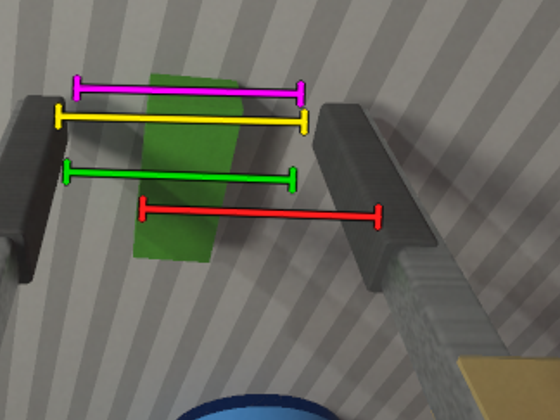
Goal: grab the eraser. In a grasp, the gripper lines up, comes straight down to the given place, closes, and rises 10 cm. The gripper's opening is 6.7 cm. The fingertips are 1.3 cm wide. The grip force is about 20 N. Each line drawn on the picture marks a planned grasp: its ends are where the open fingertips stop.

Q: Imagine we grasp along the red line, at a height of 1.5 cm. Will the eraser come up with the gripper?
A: No
